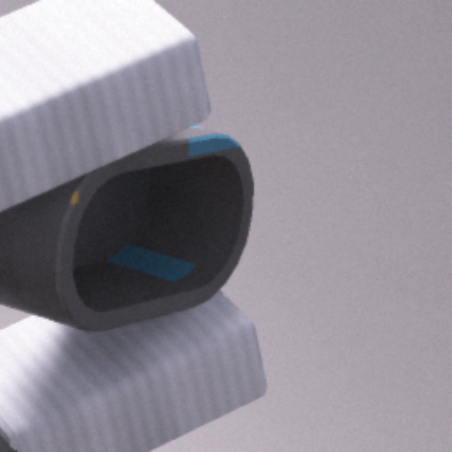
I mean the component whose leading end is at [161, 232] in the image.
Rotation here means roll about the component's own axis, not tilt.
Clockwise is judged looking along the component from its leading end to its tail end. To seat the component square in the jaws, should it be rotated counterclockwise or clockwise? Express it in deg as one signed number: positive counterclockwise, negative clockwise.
26
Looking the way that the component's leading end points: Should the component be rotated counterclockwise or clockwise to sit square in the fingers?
Clockwise
